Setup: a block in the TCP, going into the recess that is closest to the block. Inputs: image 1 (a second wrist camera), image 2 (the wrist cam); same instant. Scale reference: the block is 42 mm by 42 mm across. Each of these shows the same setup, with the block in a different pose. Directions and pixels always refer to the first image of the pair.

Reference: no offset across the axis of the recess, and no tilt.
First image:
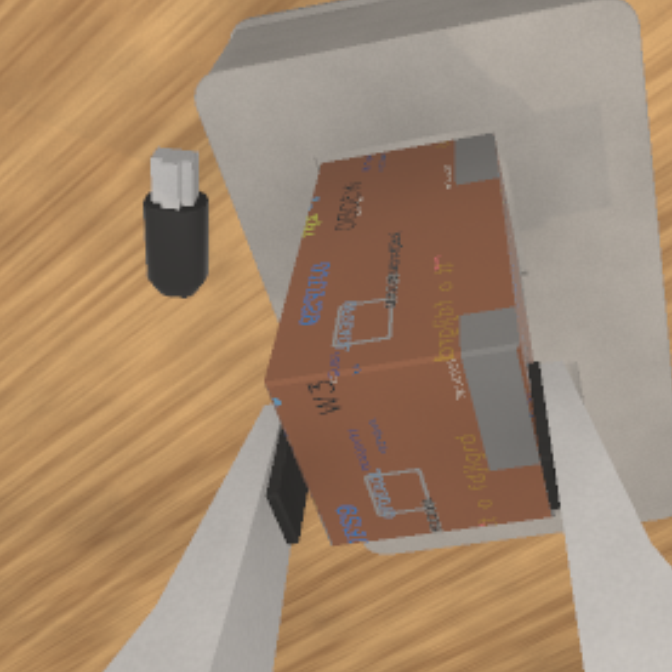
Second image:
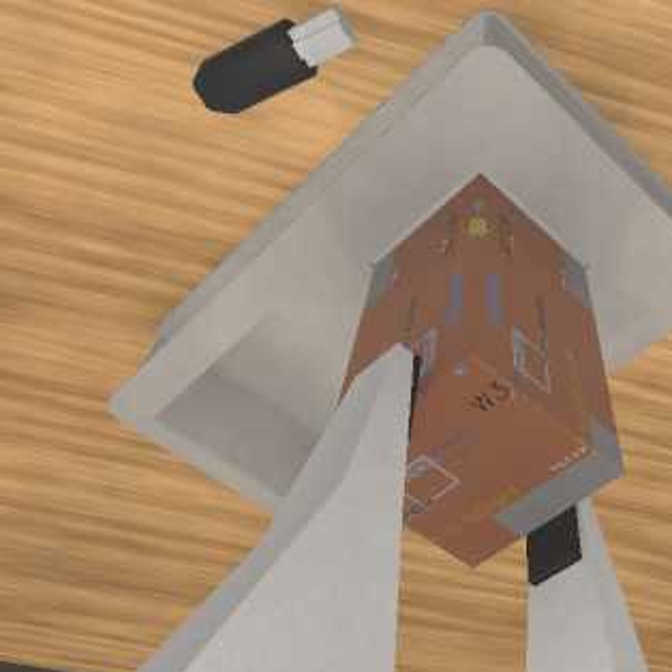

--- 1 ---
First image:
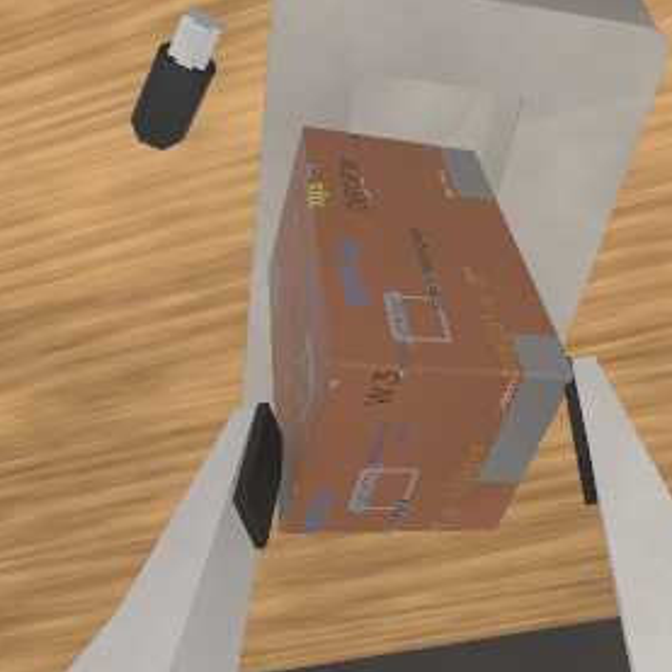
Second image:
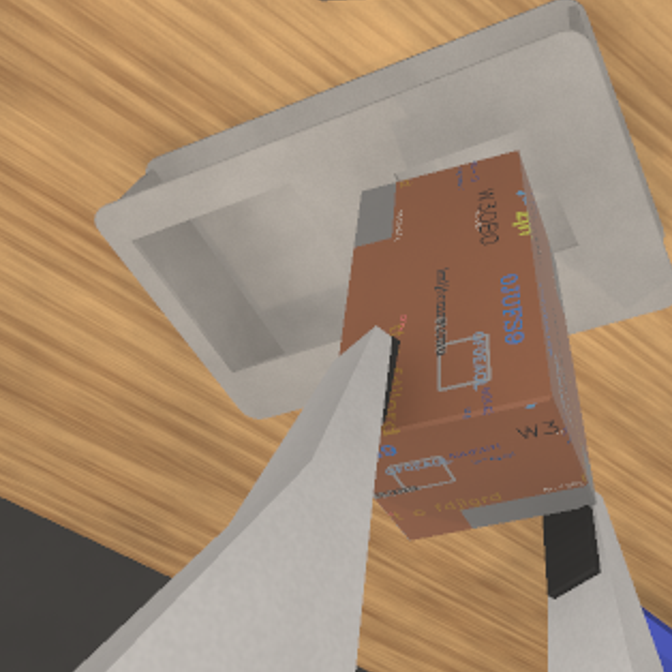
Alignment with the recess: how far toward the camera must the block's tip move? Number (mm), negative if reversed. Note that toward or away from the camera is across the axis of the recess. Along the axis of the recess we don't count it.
-1.8
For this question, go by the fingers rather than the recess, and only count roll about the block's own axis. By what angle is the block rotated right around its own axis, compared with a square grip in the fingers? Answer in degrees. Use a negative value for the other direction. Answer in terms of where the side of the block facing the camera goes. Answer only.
29
